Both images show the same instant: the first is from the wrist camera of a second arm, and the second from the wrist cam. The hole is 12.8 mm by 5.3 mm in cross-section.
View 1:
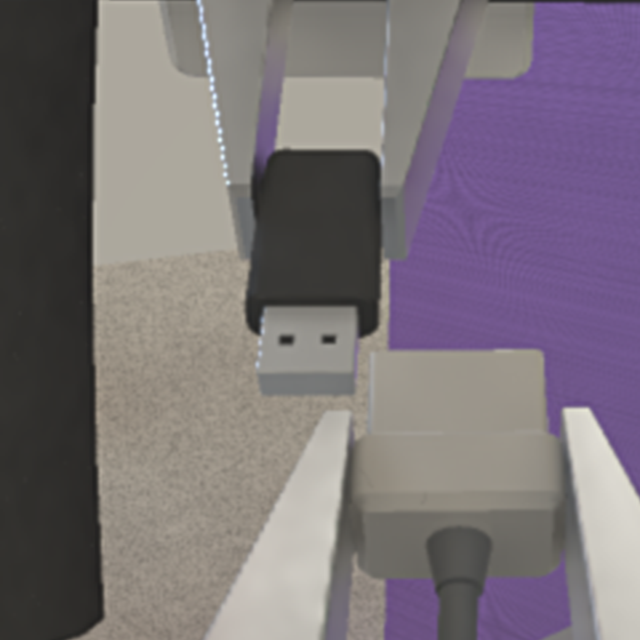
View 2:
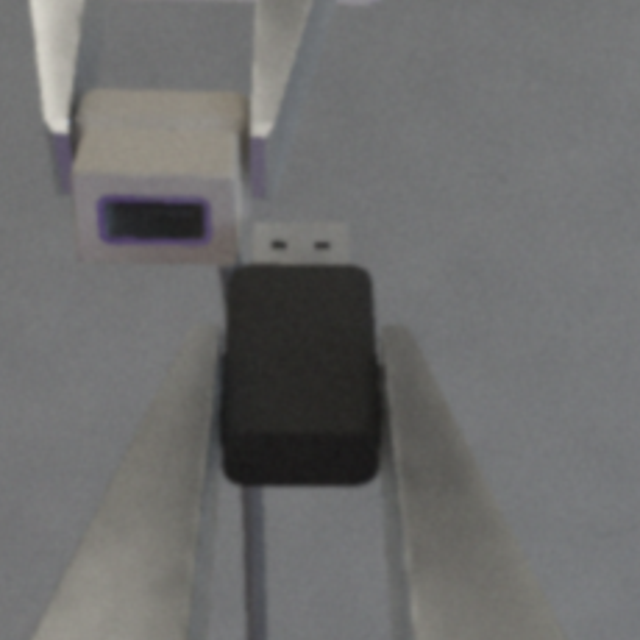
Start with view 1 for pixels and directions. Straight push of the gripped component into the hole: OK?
No. Tilt the gripped component's back end 3° toward the viewer, pivoting on its tip. Move the gripped component 18.5 mm to the right and 2.6 mm toward the viewer. Then slide it straight in.

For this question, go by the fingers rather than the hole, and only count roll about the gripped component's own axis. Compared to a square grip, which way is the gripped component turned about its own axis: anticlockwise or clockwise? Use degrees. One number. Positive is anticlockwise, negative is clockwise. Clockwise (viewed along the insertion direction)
0

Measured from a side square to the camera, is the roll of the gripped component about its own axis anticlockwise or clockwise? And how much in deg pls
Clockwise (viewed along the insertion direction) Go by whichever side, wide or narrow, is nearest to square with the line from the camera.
8° clockwise
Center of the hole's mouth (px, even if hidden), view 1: x=457, y=384
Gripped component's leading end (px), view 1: x=306, y=384
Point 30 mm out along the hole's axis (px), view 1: x=454, y=220
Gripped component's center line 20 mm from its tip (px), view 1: x=315, y=278
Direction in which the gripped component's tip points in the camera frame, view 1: [0.04, 0.75, -0.66]
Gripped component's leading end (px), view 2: x=300, y=236
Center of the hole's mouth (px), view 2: x=154, y=220
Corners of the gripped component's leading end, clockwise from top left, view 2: x=253, y=221, x=347, y=221, x=346, y=251, x=254, y=251
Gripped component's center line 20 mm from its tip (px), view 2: x=300, y=327
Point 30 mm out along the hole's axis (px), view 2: x=131, y=349
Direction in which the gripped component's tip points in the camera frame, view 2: [-0.03, -0.62, 0.79]
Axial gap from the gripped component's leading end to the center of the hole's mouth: 1.4 mm
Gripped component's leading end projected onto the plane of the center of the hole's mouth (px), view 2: x=300, y=231
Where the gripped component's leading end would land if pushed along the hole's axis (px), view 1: x=305, y=392
